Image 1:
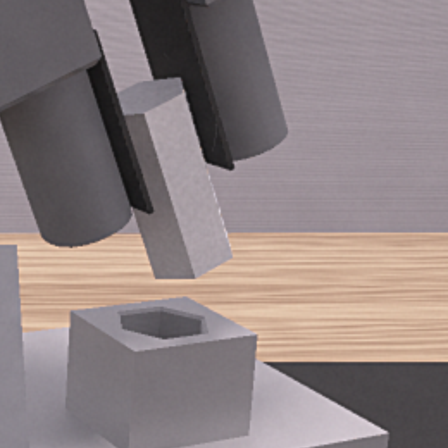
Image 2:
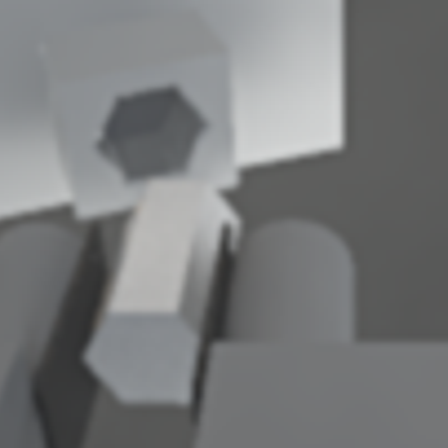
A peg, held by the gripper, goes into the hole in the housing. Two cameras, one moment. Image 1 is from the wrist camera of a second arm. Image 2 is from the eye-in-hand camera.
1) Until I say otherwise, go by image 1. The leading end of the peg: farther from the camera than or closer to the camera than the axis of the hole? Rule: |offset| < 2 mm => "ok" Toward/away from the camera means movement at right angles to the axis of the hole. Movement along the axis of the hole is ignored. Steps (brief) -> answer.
Image 1: tip at (191, 258), hole at (162, 322)
Image 2: tip at (183, 221), hole at (151, 136)
Let g be the gap along the axis, d the offset away from image 1's camera, and s the offset to the right in image 1
s ≈ 4.0 mm
In image 1 it looks 10.4 mm out along the axis: 0.95 g + 0.32 d = 10.4
In image 2 it looks -1.4 mm across the axis (right is positive): 0.79 d + 0.61 s = -1.4
Solving: g = 12.6 mm, d = -4.9 mm
=> Closer
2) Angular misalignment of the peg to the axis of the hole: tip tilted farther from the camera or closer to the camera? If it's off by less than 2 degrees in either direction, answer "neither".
Farther
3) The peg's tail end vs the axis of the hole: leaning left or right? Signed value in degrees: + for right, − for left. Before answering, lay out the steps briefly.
Tip at (191, 258)
20 mm back along its center line: (156, 144)
If it were straight, that would be at (201, 133)
The difference has a component of 43.4 px left
At about 6.65 px/mm, that's 43.4 / 6.65 = 6.5 mm
Its tail end leans asin(6.5 / 20) = 19° that way, so its tip points right
=> -19
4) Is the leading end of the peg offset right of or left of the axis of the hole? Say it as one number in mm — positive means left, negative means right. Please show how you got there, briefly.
Tip at (191, 258), hole at (162, 322)
Gap along the axis ≈ 12.6 mm
Pushed straight in, it lands at (186, 334)
Its miss has a component of 25.1 px right
Scale that way ≈ 6.29 px/mm
Offset = 25.1 / 6.29 = 4.0 mm
=> -4.0
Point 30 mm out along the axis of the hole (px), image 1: (174, 141)
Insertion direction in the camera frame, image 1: [-0.03, 0.97, 0.26]
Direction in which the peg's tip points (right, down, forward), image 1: [0.33, 0.87, 0.36]
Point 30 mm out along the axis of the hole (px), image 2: (212, 253)
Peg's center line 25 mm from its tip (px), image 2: (153, 341)
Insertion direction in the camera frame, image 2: [-0.38, -0.57, 0.73]
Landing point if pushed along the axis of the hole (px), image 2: (160, 176)
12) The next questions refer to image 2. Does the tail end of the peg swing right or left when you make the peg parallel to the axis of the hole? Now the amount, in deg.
Right, 20 degrees
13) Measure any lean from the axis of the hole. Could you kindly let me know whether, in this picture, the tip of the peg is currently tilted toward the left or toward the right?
The tip is tilted toward the right.
